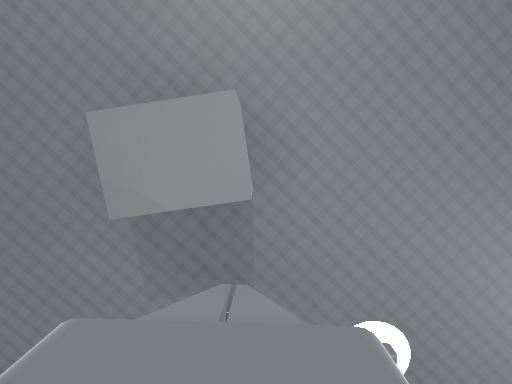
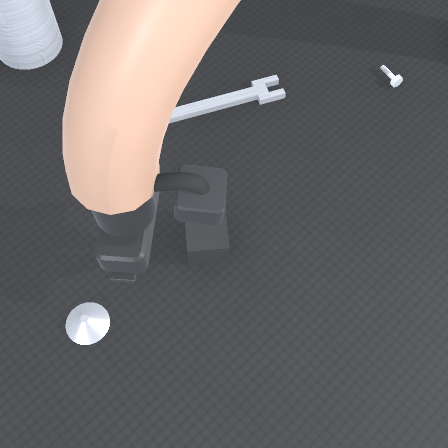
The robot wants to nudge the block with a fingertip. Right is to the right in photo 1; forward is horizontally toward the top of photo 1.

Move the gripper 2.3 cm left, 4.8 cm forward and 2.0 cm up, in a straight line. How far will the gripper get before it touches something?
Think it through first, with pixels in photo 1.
Path of the gripper's tip: [234, 290] to [171, 203]
Height above the table: 0.7 cm to 2.7 cm
After 4.7 cm, a finger hits the block at [152, 213].
Answer: About 4.7 cm
